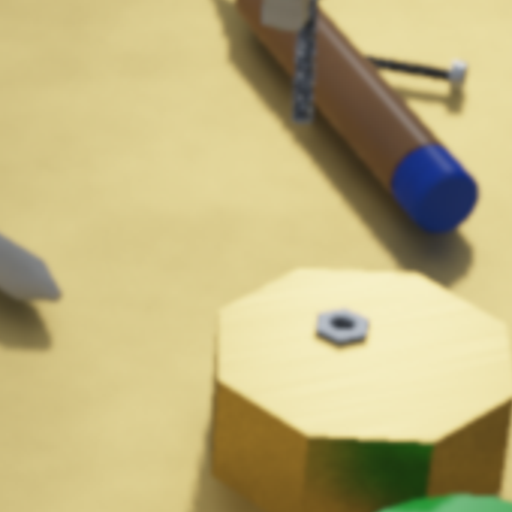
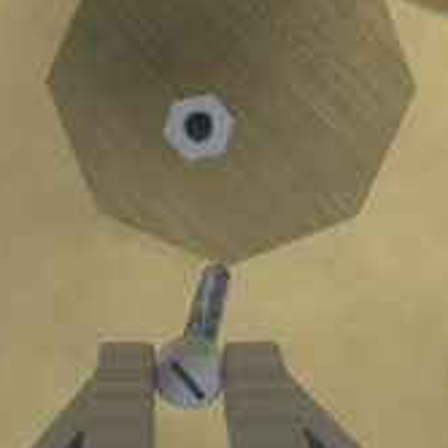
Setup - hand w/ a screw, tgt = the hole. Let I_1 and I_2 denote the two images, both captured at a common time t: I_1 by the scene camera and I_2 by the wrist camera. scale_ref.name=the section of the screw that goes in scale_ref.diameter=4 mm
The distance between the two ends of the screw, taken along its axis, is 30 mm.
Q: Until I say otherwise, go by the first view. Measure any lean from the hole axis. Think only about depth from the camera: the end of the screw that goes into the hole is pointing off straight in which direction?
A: Toward the camera

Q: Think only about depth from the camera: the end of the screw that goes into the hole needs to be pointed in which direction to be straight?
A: Away from the camera

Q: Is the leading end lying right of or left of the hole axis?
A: left

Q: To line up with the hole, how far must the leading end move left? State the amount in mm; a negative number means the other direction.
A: -12.0

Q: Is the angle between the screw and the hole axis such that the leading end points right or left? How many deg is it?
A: right, 1.8 degrees

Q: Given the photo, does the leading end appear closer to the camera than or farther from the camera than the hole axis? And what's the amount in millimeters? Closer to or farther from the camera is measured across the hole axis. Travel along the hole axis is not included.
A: farther, 2.6 mm

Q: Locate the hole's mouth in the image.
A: [342, 322]

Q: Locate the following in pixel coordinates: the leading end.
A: [301, 121]

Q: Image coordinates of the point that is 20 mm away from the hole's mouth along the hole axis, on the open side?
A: [351, 239]

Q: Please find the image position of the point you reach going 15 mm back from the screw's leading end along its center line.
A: [306, 48]

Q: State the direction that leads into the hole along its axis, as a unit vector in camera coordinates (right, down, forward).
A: [-0.01, 0.82, 0.57]

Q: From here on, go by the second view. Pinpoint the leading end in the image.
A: [216, 277]

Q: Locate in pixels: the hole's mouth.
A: [199, 126]

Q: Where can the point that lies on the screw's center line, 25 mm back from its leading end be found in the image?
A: [193, 360]

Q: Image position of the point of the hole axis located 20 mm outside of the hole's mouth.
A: [203, 149]

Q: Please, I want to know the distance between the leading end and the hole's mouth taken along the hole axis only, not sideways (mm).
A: 44.6 mm

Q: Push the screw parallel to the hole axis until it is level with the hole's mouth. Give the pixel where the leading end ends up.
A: [203, 197]

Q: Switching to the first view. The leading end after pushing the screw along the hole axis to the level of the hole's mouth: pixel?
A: [284, 310]

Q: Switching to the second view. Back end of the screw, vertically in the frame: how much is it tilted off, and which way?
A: 4.3°, down

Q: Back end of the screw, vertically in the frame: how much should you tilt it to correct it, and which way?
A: 4.3°, up

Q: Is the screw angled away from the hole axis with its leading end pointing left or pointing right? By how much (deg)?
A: right, 8.5 degrees

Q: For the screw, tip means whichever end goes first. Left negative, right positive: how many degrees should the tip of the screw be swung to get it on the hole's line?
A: -8.5°

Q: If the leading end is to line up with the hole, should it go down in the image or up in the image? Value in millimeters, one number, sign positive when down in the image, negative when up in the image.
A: -12.2

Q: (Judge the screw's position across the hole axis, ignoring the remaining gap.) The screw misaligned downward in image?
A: Yes
